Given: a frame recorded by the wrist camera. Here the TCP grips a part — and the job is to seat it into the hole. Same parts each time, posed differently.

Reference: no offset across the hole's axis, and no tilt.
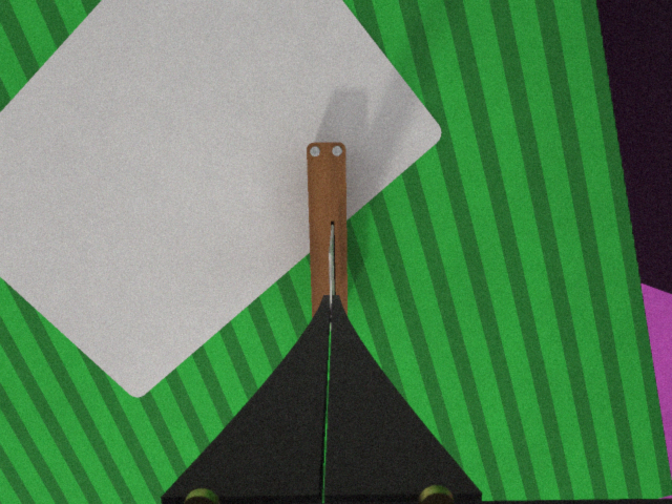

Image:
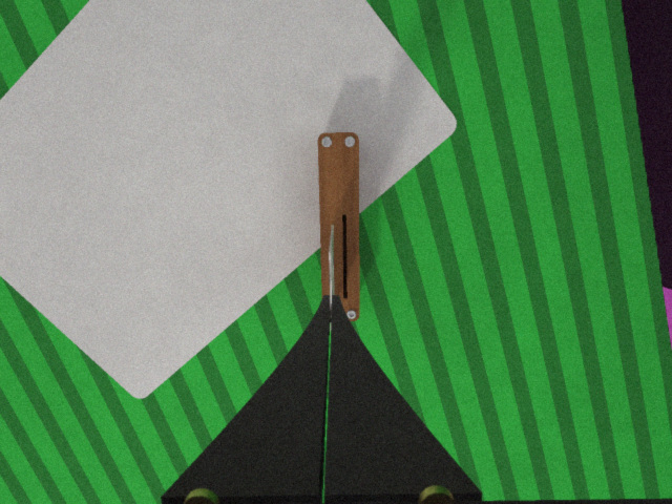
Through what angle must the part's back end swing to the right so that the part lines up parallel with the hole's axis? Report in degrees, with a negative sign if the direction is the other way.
0.0
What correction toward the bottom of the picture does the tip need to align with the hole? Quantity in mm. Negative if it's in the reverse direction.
-5.0
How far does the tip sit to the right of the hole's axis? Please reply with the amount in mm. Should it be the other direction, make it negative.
-7.6
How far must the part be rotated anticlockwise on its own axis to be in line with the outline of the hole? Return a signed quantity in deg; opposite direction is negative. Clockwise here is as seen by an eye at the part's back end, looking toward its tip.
0.0
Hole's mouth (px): (344, 257)
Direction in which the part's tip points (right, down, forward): [0.00, -0.21, 0.98]

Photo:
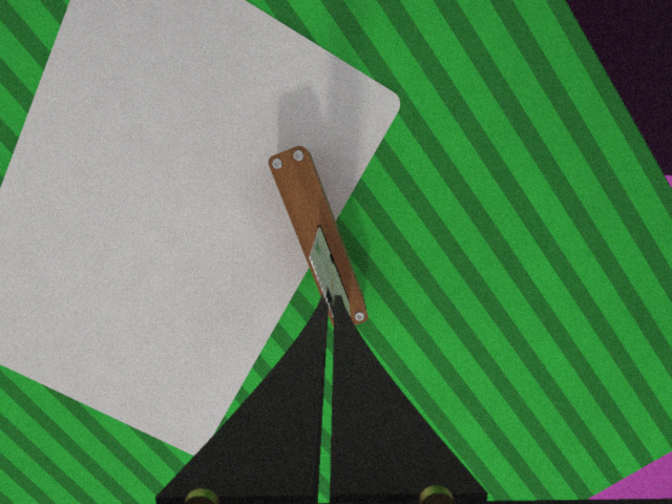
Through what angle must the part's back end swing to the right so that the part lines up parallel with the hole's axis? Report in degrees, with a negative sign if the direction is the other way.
0.0
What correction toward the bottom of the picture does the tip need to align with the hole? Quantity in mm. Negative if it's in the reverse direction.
-0.1
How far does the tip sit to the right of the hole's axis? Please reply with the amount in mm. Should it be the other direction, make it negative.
0.1
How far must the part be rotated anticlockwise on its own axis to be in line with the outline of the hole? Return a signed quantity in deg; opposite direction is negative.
0.0
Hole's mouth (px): (334, 265)
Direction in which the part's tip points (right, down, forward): [0.00, -0.21, 0.98]

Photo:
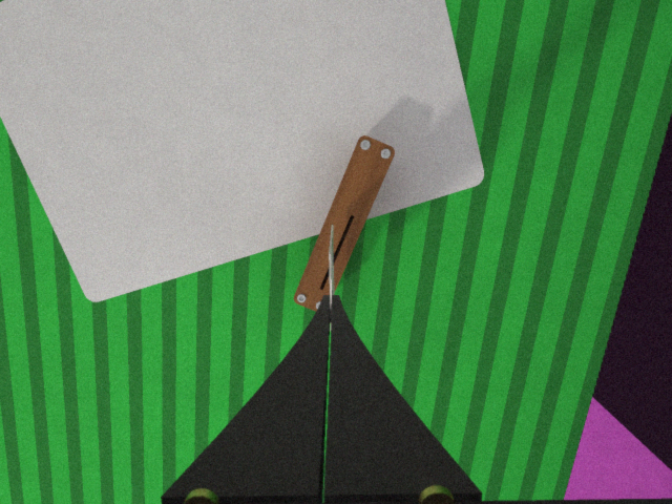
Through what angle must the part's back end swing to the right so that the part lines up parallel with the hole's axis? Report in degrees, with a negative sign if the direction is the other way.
-2.1
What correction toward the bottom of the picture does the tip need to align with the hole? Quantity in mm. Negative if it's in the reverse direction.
-5.4
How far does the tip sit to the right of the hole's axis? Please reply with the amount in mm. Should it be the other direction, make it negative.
-1.8
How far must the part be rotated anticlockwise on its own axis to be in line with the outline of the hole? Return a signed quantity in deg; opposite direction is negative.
-23.5
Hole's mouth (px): (336, 253)
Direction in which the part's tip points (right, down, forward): [0.00, -0.21, 0.98]

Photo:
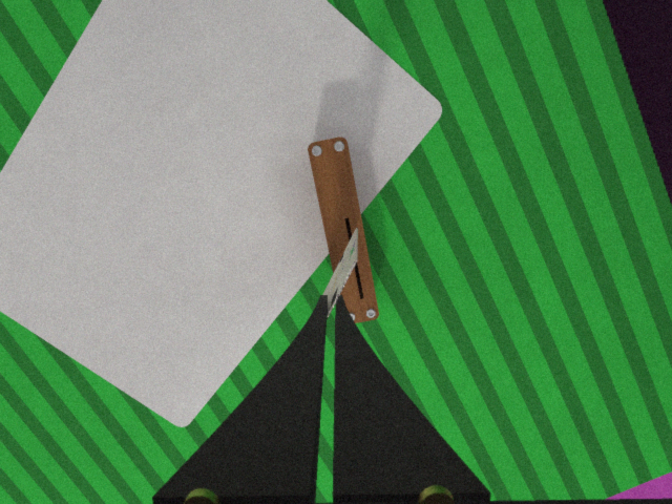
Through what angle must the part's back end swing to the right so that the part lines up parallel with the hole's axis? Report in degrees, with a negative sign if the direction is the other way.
3.4
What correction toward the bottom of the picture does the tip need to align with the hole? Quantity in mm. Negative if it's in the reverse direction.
-2.3
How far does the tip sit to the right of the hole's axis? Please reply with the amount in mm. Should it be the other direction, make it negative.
-10.5
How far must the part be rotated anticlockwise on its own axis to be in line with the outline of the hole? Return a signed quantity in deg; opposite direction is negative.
36.9
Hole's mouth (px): (354, 259)
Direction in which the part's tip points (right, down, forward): [0.06, -0.22, 0.97]

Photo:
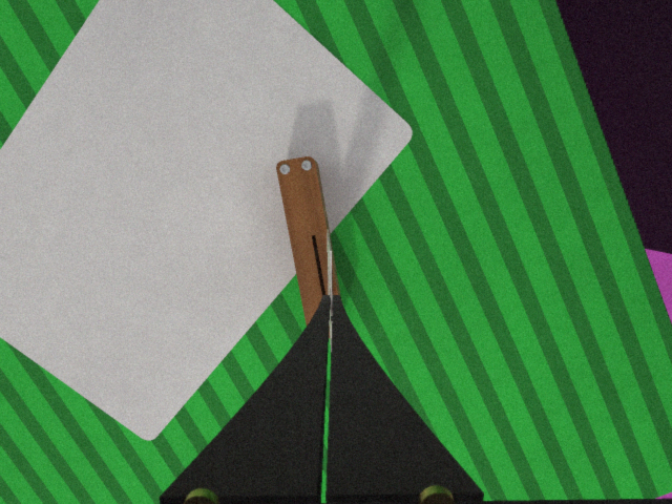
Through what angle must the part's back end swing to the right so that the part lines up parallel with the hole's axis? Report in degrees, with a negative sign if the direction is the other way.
-2.6
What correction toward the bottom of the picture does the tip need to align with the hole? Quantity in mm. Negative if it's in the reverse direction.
5.1
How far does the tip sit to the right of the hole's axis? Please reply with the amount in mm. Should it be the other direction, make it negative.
5.2
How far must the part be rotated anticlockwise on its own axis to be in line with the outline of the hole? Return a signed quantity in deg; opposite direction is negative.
8.5
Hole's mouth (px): (320, 276)
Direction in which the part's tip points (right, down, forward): [-0.04, -0.16, 0.99]

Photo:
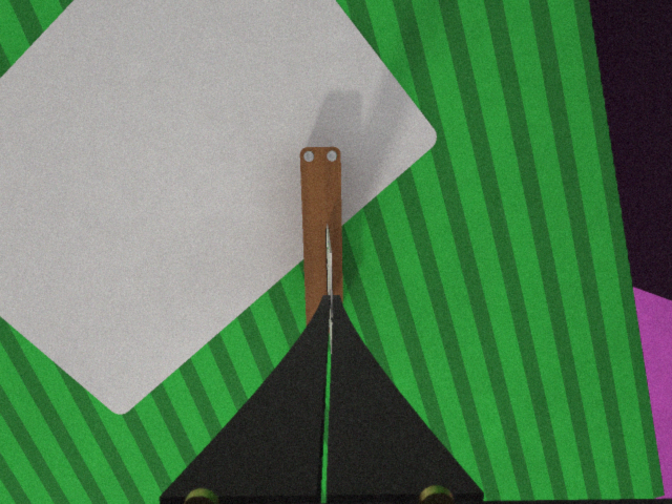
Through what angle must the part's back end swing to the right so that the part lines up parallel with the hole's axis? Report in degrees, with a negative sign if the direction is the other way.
0.0
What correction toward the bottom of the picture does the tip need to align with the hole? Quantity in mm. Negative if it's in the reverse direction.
3.3
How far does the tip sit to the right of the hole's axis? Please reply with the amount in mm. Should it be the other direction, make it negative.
-0.2
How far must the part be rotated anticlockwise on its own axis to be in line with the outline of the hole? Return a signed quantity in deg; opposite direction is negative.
0.0
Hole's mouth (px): (328, 270)
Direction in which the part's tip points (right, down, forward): [-0.04, -0.21, 0.98]

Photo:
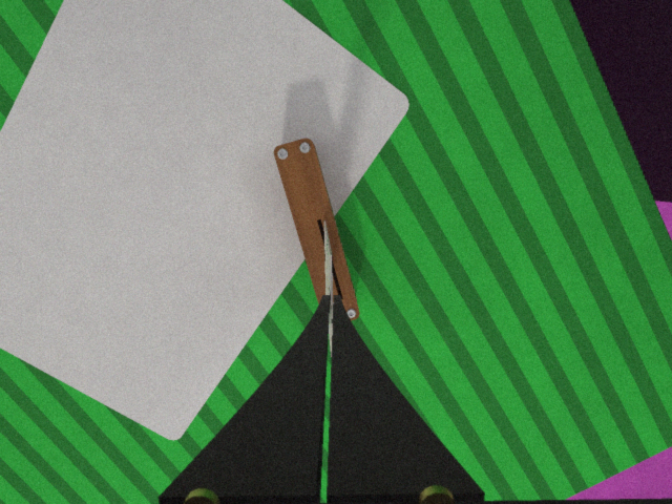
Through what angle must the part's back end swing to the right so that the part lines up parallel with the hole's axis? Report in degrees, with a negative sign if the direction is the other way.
-2.4
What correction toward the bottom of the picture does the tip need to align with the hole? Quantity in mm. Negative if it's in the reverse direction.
-0.4
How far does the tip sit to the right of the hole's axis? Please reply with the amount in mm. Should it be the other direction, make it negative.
-3.1
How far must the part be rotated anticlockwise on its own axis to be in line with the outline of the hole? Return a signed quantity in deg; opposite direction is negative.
14.2
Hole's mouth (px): (330, 260)
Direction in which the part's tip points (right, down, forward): [-0.06, -0.24, 0.97]
